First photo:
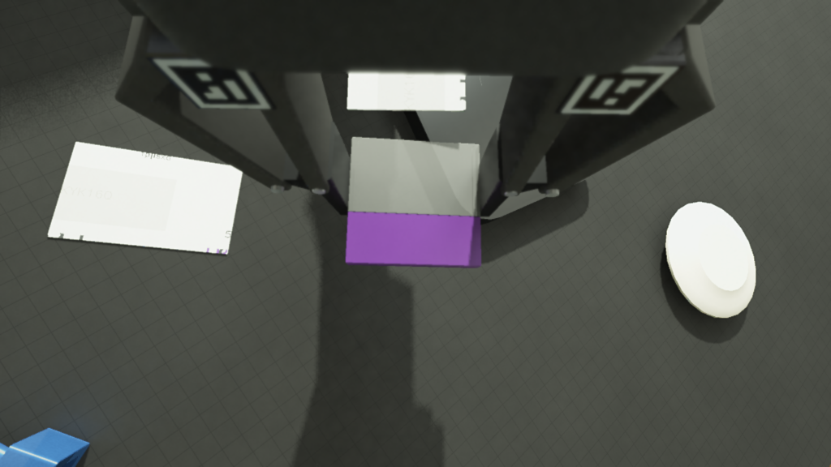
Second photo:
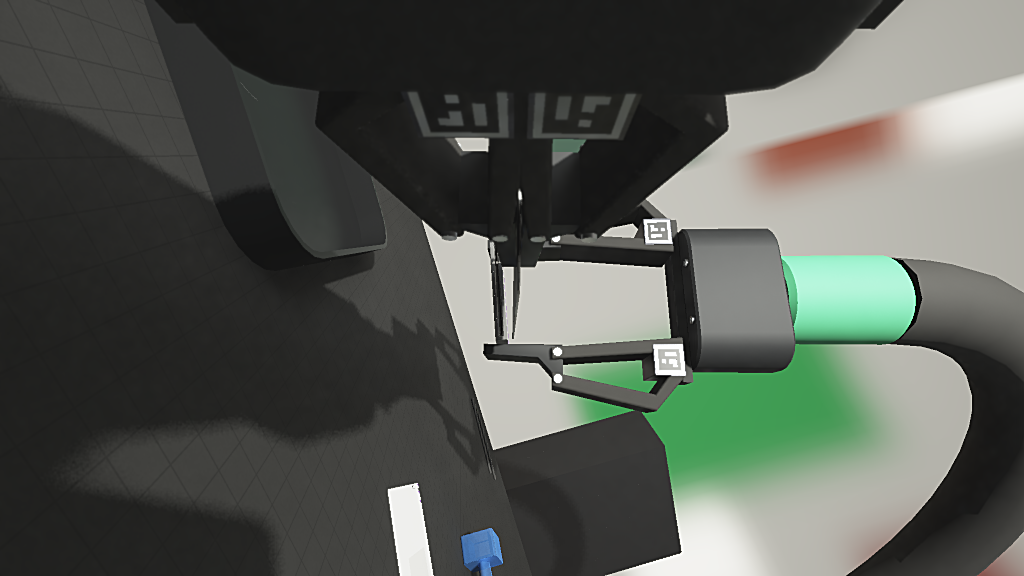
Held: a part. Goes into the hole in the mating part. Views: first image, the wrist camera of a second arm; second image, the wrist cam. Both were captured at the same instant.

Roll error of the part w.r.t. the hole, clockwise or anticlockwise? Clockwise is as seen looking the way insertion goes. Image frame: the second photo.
Clockwise

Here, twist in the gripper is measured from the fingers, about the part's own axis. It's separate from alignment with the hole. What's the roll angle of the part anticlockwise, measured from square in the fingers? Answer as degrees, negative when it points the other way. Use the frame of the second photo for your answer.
0

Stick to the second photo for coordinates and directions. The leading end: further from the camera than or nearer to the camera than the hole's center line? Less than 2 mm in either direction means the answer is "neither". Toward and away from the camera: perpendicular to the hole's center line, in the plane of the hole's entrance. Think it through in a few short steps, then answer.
The second photo: leading end at [513, 290], hole at [498, 289]
The first photo: leading end at [406, 110], hole at [416, 143]
Let g be the gap along the axis, d the offset away from the second photo's camera, and s the offset to the right in the second photo
s ≈ 8.8 mm
In the second photo it looks -2.2 mm out along the axis: 0.31 g + 0.95 d - 0.05 s = -2.2
In the first photo it looks 14.7 mm out along the axis: 0.91 g - 0.05 d + 0.41 s = 14.7
Solving: g = 11.9 mm, d = -5.7 mm
Answer: Nearer

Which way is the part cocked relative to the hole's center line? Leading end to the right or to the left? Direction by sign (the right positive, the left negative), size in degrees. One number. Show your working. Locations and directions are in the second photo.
Leading end at [513, 290]
50 mm back along its center line: [516, 257]
If it were straight, that would be at [512, 256]
The difference has a component of 4.3 px to the right
At about 2.25 px/mm, that's 4.3 / 2.25 = 1.9 mm
Its rear end leans asin(1.9 / 50) = 2° that way, so its leading end points to the left
Answer: -2

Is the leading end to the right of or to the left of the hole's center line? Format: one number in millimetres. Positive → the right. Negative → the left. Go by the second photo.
+8.8
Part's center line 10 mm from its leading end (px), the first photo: [406, 90]
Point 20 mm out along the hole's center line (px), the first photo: [416, 105]
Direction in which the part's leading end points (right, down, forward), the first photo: [-0.01, 0.99, -0.14]
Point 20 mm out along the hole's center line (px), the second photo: [496, 277]
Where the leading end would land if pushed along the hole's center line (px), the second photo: [514, 296]
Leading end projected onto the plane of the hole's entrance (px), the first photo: [405, 134]

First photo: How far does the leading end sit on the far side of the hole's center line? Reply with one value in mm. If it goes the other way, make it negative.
-9.3
